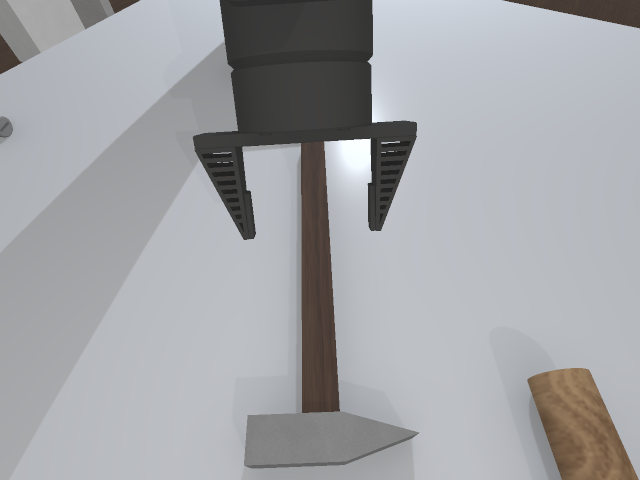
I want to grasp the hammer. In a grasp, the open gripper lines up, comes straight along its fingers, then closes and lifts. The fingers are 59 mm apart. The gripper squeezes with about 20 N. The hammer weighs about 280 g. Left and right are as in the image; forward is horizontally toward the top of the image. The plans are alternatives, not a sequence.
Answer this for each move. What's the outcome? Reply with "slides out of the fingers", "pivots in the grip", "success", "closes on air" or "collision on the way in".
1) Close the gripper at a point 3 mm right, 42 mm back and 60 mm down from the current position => success
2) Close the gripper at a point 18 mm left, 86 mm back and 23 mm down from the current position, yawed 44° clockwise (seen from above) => closes on air
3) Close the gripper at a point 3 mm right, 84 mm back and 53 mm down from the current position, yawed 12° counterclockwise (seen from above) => collision on the way in
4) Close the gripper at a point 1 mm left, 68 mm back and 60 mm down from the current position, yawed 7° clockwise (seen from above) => success
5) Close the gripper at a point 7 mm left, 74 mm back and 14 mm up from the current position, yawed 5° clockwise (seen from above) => closes on air
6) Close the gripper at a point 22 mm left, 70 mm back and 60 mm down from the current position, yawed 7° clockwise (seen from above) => collision on the way in
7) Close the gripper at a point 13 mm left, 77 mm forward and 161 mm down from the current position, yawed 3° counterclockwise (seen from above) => collision on the way in
